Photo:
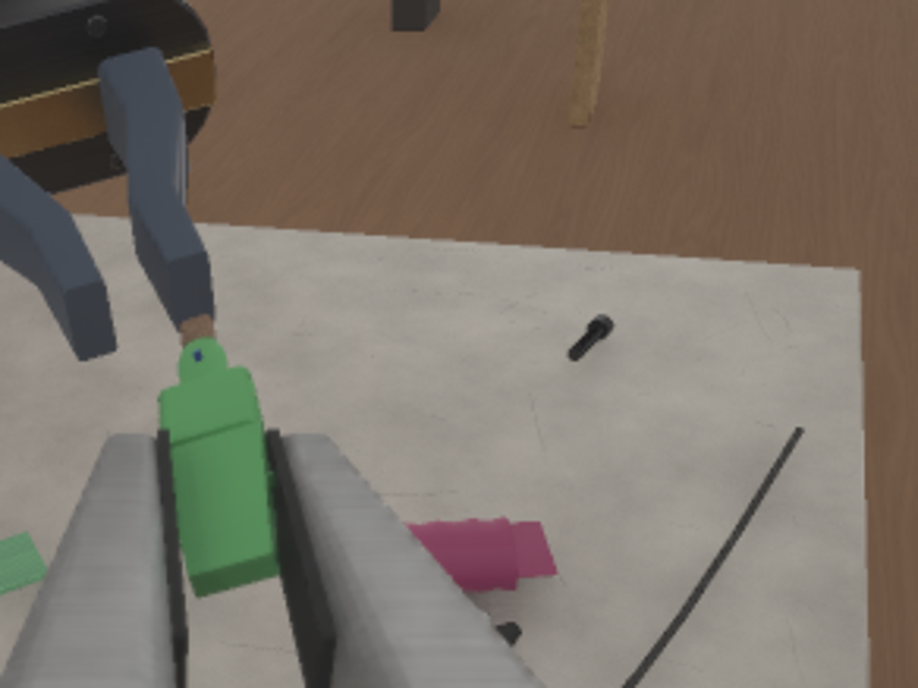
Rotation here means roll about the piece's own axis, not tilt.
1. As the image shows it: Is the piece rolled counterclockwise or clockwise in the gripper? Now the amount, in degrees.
counterclockwise, 20 degrees
